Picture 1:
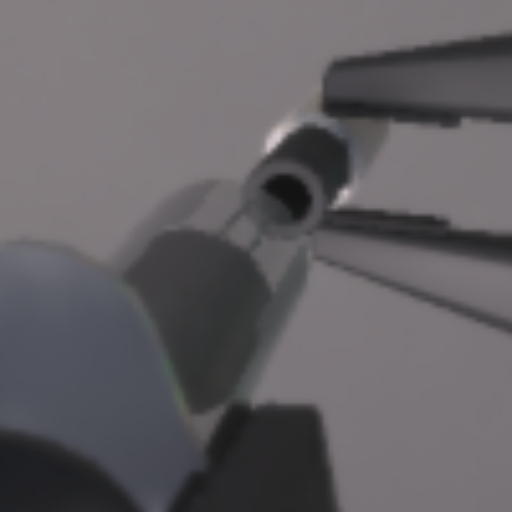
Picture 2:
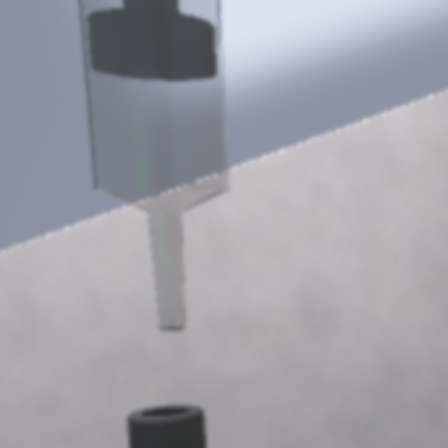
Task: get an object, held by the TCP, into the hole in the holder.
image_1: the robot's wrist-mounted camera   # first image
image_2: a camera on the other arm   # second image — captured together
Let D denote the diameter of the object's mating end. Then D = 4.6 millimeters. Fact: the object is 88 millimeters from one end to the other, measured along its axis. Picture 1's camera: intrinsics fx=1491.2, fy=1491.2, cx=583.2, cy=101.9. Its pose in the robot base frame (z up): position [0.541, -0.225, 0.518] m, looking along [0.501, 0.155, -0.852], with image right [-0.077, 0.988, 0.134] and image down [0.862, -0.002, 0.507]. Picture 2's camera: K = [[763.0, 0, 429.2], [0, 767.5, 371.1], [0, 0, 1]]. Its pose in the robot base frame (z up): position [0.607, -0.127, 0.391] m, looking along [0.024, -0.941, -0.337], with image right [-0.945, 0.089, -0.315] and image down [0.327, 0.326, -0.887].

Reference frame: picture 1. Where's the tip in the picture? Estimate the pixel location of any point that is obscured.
(256, 213)
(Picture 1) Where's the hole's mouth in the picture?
(284, 199)
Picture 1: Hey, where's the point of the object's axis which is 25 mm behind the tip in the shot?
(210, 279)
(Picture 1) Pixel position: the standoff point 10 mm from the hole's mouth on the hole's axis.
(266, 223)
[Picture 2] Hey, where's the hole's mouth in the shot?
(165, 411)
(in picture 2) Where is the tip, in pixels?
(172, 328)
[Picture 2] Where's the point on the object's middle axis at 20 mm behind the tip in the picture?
(163, 185)
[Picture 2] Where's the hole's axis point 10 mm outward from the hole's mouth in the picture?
(160, 343)
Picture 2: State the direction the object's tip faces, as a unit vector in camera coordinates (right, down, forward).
[-0.01, 0.98, 0.21]
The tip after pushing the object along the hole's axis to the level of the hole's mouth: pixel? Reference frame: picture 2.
(179, 410)
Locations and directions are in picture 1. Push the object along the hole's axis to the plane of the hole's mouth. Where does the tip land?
(279, 186)
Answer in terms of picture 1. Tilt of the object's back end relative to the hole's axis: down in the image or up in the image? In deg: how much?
1° up
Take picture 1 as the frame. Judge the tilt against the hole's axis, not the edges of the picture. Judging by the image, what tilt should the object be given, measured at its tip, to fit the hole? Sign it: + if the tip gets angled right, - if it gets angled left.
3°
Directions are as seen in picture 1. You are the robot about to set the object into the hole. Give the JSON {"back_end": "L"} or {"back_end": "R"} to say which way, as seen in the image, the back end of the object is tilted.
{"back_end": "R"}
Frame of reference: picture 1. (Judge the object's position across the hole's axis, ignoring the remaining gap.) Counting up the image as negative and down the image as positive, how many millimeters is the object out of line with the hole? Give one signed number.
-1.8 mm
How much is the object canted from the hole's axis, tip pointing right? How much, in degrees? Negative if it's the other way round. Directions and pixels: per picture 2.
-1
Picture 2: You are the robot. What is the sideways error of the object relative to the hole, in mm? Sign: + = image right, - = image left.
+1.8 mm
